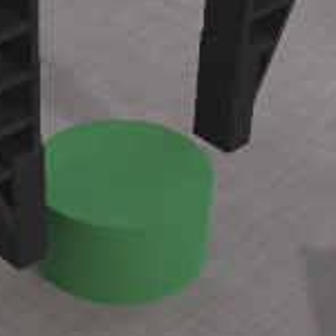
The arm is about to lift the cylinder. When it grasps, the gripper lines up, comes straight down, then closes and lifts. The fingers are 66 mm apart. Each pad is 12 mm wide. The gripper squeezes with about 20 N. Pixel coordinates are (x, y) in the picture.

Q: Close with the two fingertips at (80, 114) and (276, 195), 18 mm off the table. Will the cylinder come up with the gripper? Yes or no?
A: No
